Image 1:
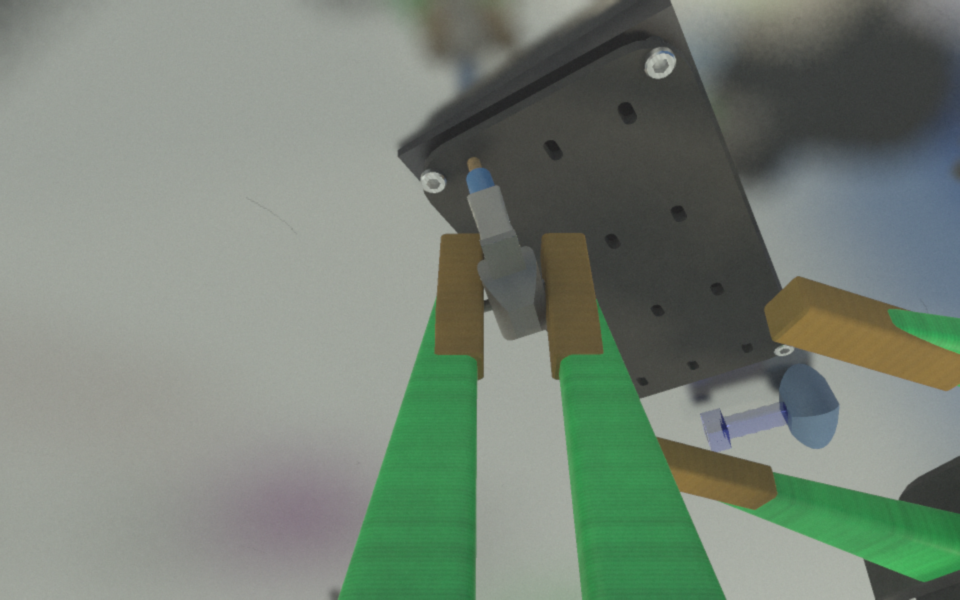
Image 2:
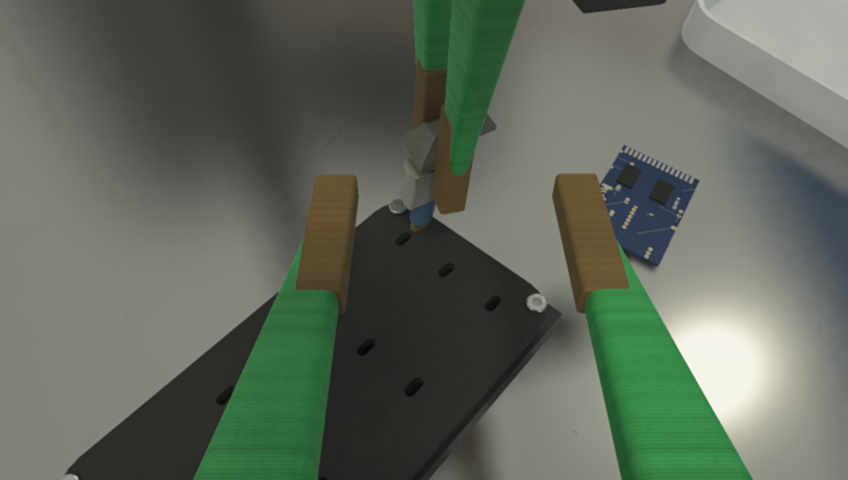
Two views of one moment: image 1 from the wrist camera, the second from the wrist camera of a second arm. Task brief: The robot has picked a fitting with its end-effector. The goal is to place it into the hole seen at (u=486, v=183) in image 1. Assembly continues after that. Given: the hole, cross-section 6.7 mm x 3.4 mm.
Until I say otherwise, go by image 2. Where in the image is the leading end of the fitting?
(418, 226)
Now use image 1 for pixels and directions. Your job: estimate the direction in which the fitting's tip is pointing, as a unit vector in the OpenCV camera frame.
[-0.18, -0.69, 0.70]
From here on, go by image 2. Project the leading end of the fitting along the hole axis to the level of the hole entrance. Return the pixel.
(418, 228)
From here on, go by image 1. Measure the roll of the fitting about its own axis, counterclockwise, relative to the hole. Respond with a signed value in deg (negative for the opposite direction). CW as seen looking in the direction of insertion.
-17
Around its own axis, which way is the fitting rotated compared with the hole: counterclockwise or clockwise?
clockwise
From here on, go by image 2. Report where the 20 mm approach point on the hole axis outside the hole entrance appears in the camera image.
(401, 201)
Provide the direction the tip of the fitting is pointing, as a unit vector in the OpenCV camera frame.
[-0.13, 0.49, 0.86]
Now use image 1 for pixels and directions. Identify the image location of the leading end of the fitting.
(475, 167)
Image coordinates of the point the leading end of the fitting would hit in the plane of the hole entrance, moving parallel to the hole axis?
(475, 164)
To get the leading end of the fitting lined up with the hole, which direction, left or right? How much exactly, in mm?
right, 3 mm
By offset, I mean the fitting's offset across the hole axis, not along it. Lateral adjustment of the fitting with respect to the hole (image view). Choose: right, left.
Right
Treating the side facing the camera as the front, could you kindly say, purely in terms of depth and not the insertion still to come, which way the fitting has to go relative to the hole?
Toward the back
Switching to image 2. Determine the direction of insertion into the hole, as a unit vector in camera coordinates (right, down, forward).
[0.00, 0.60, 0.80]
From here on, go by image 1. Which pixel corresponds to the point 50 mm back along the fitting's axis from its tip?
(520, 307)
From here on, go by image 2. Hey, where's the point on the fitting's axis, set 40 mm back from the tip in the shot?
(435, 157)
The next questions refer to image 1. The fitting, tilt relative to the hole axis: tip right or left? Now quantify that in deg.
left, 9°
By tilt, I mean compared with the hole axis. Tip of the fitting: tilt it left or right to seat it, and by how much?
Right by 9°
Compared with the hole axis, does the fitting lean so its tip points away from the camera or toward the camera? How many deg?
away, 5°
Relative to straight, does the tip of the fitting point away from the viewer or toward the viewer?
away
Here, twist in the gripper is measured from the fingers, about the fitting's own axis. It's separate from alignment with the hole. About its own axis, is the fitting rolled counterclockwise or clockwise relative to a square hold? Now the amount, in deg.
counterclockwise, 15°
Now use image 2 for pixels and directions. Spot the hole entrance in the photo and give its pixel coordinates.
(403, 238)
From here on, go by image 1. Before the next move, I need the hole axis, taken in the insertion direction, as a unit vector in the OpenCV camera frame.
[-0.02, -0.77, 0.64]
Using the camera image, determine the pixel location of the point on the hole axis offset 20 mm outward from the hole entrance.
(488, 238)
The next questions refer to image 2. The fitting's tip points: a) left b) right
a
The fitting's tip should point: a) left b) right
b
